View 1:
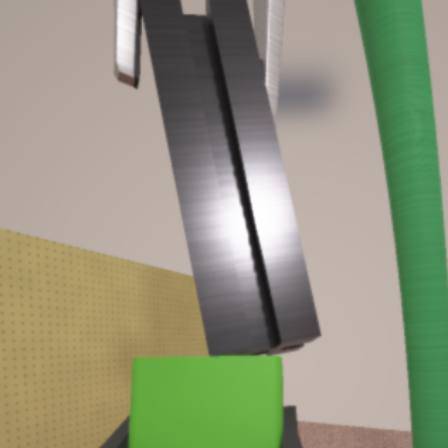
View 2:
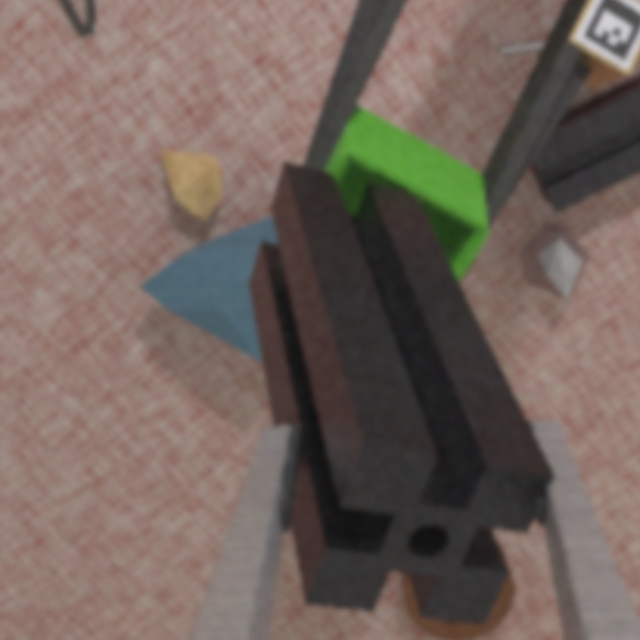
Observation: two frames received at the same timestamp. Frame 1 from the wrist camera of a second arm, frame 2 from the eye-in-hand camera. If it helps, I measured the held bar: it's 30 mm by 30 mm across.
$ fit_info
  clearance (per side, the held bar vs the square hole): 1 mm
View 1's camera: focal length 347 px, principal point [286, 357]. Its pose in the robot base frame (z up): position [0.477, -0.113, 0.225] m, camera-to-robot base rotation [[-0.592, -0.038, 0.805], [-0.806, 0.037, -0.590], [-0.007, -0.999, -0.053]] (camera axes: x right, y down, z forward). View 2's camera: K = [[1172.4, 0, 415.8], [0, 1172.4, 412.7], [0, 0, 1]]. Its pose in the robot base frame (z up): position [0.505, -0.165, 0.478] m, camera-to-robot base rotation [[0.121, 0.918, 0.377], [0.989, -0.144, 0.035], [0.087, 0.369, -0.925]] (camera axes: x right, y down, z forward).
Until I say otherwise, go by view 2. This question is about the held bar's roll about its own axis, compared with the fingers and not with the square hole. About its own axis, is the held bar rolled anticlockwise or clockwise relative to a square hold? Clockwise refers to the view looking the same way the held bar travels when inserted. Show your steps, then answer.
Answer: Across its tip, its midline runs from [265, 224] to [393, 253]
Square in the fingers, that would run from [263, 245] to [397, 232]
So it's rolled about 20° clockwise
=> clockwise
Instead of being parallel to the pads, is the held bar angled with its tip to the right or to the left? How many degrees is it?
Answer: left, 10°
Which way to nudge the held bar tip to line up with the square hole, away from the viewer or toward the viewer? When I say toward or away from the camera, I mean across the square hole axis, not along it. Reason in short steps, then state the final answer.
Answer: View 2: tip at [330, 238], square hole at [379, 257]
View 1: tip at [260, 353], square hole at [219, 365]
Let g be the gap along the axis, d the offset away from view 2's camera, and s the offset to the right in view 2
s ≈ -11.4 mm
In view 2 it looks -3.2 mm out along the axis: 0.41 g + 0.91 d + 0.05 s = -3.2
In view 1 it looks 3.8 mm out along the axis: 0.99 g - 0.12 d + 0.02 s = 3.8
Solving: g = 3.5 mm, d = -4.5 mm
=> away
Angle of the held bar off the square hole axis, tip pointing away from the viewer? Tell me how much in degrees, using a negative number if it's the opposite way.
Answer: -1
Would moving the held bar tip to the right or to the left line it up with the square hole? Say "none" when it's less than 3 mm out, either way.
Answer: right
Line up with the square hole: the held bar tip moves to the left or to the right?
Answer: right
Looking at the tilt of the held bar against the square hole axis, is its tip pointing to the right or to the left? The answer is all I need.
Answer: left
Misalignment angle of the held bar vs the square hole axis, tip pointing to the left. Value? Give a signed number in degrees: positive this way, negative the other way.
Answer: 12
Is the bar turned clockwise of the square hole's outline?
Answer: No.
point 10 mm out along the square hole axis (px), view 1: [220, 332]
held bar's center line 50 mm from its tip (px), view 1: [228, 197]
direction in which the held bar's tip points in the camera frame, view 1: [0.21, 0.98, -0.08]
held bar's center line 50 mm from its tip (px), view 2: [367, 352]
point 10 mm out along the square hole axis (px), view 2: [378, 276]
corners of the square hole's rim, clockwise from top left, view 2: [350, 165], [476, 233], [406, 341], [285, 280]
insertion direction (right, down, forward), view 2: [0.01, -0.53, 0.85]
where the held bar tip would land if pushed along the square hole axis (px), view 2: [331, 232]
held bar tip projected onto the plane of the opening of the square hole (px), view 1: [260, 365]
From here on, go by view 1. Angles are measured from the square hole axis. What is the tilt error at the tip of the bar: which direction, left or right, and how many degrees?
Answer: Right, 12°
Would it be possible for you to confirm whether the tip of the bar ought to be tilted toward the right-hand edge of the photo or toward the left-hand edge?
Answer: It ought to be tilted toward the left-hand edge.
